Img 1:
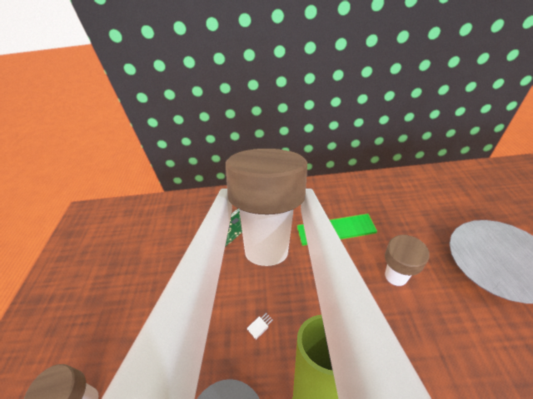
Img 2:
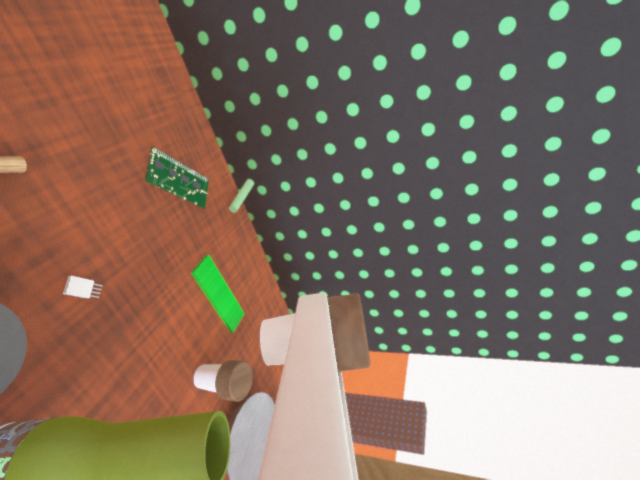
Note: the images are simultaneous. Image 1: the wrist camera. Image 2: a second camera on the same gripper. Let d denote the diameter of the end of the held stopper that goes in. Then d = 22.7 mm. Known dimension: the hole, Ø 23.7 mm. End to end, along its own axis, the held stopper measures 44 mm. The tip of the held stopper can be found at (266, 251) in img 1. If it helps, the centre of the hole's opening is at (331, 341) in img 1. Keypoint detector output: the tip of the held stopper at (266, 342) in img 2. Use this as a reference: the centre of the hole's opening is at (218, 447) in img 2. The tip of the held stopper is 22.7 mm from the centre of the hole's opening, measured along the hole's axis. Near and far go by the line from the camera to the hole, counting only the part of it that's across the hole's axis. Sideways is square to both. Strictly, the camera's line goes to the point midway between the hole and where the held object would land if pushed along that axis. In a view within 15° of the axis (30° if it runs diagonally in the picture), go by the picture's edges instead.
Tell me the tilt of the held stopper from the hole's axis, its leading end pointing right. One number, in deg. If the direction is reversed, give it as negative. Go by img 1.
0.0

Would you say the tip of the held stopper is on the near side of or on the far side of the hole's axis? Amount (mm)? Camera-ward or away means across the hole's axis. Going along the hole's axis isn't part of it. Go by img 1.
Far side, 25.1 mm
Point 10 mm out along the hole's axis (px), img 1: (333, 324)
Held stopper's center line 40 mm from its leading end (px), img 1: (266, 169)
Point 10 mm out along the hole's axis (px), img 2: (241, 445)
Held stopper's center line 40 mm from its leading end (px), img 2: (355, 330)
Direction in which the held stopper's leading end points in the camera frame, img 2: [-0.99, 0.15, 0.08]
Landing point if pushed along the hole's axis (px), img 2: (217, 348)
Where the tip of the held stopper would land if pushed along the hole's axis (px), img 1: (266, 288)
